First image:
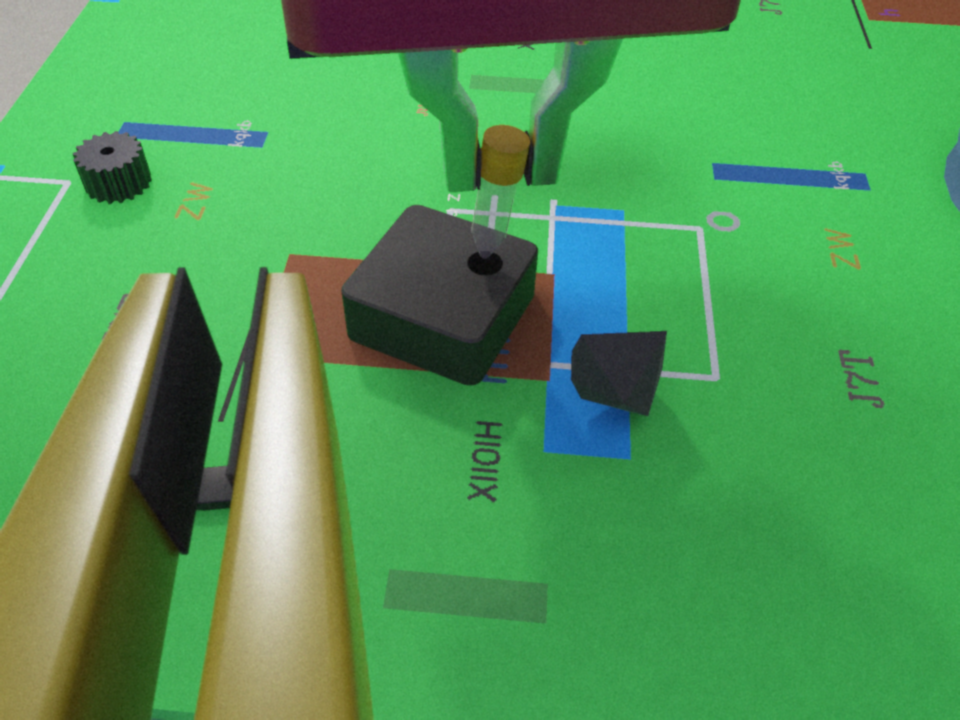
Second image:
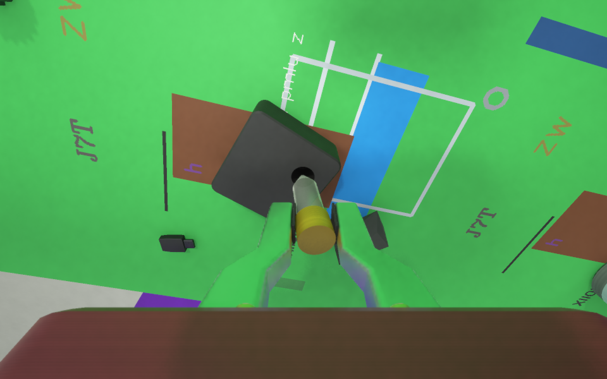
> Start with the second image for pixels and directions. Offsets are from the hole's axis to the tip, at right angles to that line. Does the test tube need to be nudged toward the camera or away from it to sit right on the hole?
Away from it
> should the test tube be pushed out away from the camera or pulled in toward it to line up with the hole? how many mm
pushed out away from the camera, 1.1 mm
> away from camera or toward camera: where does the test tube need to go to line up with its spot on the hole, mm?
away from camera, 1.1 mm
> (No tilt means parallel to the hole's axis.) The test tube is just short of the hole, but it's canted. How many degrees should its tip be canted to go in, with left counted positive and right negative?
-7°
